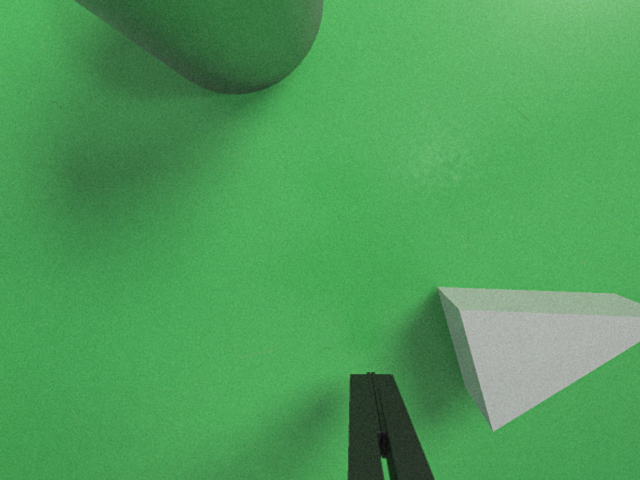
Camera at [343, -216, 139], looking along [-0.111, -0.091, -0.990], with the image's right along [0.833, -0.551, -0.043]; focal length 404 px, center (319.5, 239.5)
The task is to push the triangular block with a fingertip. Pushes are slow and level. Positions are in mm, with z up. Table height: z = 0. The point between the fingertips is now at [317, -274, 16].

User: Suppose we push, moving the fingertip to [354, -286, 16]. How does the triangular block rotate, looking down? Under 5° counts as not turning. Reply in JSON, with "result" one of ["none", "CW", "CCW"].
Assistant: {"result": "none"}

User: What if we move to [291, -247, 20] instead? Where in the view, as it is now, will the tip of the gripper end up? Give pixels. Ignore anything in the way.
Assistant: [252, 360]
